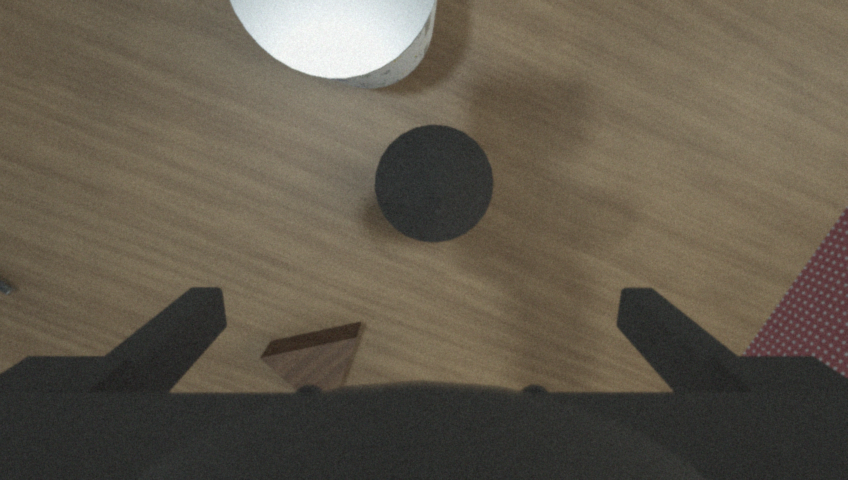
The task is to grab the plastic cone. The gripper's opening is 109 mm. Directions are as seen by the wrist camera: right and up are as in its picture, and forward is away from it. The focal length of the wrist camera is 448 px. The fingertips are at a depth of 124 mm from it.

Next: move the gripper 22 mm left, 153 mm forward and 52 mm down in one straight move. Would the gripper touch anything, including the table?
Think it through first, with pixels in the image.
Path of the gripper's tip: [422, 307] to [388, 353]
Height above the table: 166 mm to 34 mm
Nothing is in the way.
Answer: No.

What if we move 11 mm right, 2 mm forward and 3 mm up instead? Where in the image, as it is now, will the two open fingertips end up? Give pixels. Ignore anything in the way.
[267, 294] and [654, 295]

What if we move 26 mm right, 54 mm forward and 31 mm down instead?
[351, 364] and [624, 364]
